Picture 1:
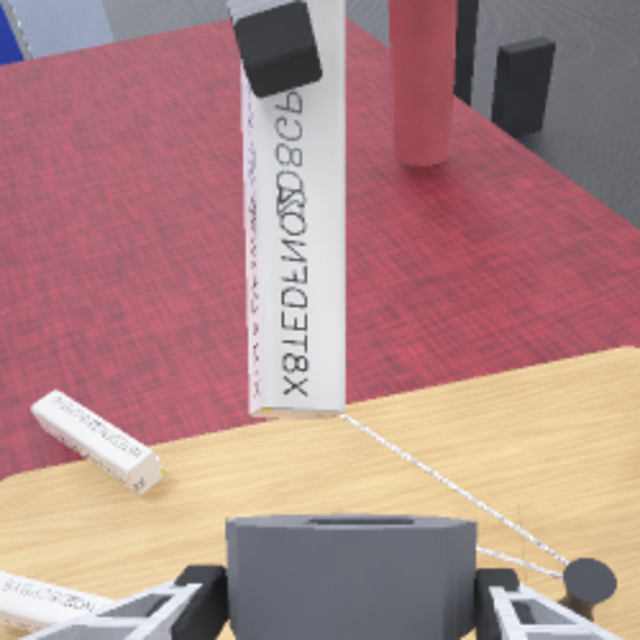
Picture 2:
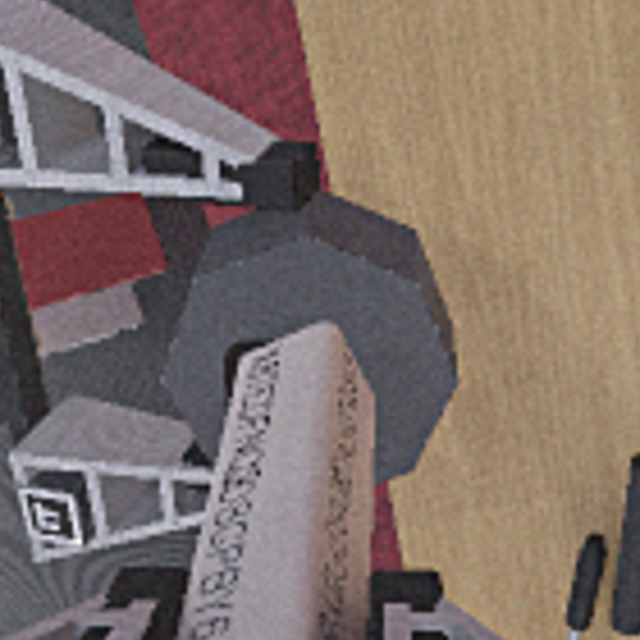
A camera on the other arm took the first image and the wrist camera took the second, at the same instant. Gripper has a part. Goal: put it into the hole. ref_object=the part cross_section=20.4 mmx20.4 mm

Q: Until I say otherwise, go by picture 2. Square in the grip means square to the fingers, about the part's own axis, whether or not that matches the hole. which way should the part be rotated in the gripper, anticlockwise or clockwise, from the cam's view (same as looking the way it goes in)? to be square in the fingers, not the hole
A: clockwise

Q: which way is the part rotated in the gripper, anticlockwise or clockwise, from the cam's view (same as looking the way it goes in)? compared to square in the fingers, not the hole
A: anticlockwise

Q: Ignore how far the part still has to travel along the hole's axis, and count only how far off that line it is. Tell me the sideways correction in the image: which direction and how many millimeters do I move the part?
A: Left, 4.0 mm

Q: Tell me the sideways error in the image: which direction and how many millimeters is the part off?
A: Right, 4.0 mm

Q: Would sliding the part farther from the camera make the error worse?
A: No

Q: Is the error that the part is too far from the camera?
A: No

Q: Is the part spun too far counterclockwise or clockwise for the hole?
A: Counterclockwise
